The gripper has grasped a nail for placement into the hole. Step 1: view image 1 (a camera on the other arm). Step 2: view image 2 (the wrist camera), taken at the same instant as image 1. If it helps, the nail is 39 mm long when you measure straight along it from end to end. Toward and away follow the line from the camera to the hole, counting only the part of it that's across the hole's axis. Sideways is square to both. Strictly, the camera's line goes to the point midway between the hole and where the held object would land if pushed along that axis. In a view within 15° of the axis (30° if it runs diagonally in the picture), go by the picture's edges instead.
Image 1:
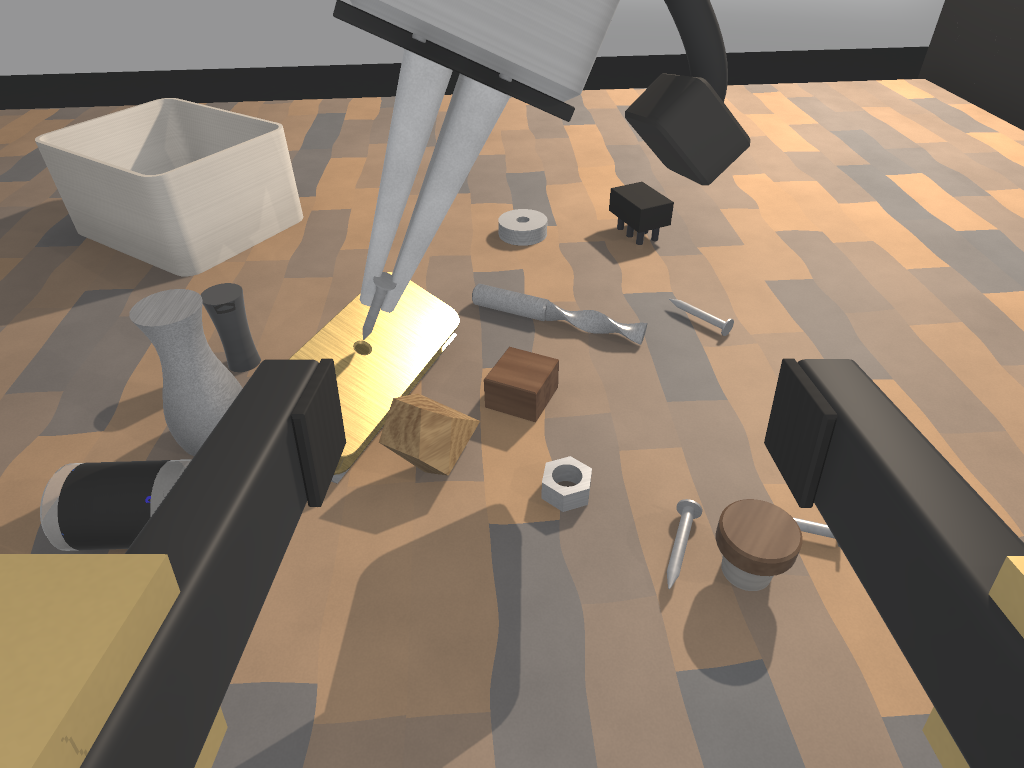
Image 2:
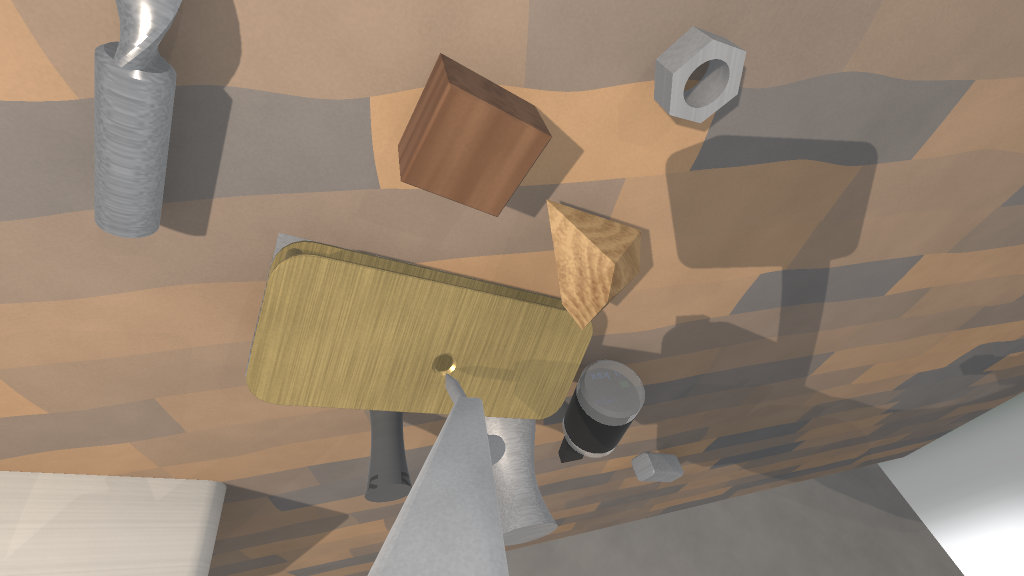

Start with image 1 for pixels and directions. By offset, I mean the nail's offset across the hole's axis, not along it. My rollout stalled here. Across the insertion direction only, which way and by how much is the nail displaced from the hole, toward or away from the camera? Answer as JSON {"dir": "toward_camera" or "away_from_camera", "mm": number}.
{"dir": "away_from_camera", "mm": 0.7}

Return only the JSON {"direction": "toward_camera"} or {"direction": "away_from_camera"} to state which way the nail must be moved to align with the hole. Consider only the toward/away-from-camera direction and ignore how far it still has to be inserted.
{"direction": "toward_camera"}

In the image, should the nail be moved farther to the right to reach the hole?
Yes

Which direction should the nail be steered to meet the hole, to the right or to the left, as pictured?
It should be steered to the right.

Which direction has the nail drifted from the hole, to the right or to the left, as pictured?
It has drifted to the left.
